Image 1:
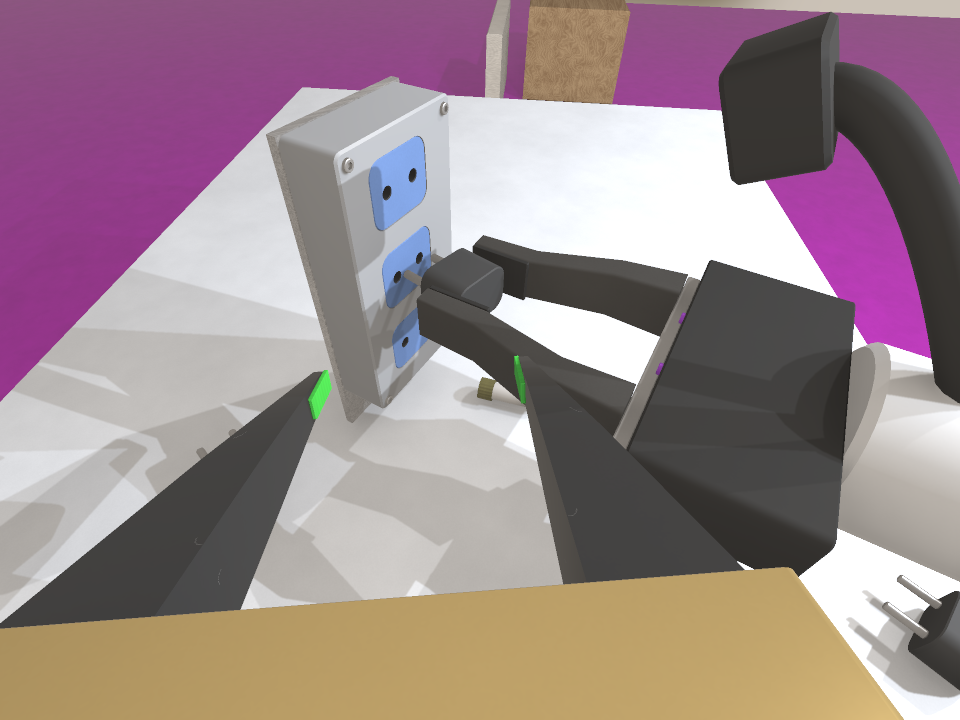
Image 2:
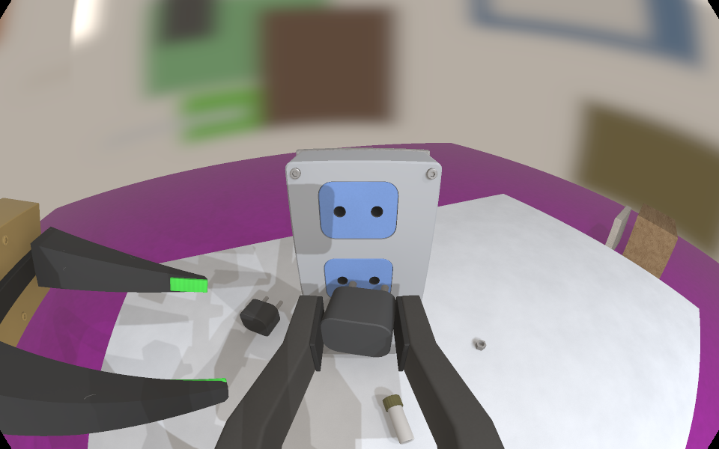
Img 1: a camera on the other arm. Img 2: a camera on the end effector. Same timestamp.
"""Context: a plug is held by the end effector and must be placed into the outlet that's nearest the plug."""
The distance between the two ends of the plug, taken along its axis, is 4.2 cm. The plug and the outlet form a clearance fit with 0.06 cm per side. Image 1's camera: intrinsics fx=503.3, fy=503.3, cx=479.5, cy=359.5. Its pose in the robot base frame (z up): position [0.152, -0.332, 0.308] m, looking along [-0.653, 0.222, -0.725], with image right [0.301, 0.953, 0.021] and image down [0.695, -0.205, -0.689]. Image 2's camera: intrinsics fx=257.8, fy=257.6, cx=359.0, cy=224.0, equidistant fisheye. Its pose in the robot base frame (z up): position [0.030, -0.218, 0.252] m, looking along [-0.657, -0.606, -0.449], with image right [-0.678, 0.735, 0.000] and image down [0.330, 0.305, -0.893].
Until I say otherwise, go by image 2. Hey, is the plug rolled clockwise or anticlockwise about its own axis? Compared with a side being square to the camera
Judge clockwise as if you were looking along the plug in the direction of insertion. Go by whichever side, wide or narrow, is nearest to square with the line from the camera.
anticlockwise
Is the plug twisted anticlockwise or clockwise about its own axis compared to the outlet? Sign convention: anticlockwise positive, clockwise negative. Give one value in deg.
0
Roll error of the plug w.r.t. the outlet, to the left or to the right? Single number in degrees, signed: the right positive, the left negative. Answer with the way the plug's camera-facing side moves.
0
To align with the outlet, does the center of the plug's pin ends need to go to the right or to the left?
left
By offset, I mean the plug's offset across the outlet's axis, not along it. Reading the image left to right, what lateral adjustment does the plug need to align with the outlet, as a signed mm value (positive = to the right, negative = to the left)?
-6.3 mm
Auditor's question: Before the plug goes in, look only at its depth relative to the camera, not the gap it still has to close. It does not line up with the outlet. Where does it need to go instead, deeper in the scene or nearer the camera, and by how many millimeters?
Nearer the camera, 1.7 mm
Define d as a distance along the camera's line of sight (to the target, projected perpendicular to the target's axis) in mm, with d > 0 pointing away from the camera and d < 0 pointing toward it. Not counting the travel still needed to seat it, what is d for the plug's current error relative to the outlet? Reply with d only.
1.7
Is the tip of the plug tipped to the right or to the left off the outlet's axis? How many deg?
11 deg right
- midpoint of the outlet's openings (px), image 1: (408, 267)
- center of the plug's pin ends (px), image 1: (419, 265)
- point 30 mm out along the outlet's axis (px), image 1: (459, 286)
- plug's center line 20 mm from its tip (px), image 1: (448, 280)
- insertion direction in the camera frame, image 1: [-0.87, -0.37, 0.33]
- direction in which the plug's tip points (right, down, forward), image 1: [-0.76, -0.48, 0.44]
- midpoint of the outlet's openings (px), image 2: (358, 280)
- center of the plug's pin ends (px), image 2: (369, 285)
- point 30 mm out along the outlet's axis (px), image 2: (358, 317)
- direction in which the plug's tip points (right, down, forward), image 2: [0.18, -0.44, 0.88]
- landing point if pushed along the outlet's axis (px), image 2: (369, 282)
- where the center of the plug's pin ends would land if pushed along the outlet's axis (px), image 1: (416, 263)
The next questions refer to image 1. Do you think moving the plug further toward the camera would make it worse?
No
